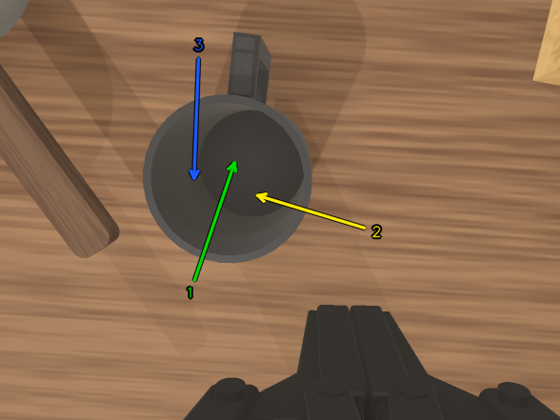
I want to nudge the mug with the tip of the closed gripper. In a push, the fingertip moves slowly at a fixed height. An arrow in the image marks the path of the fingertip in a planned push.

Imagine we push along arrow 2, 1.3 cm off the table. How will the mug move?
It slides, and turns clockwise by about 50° (seen from above).
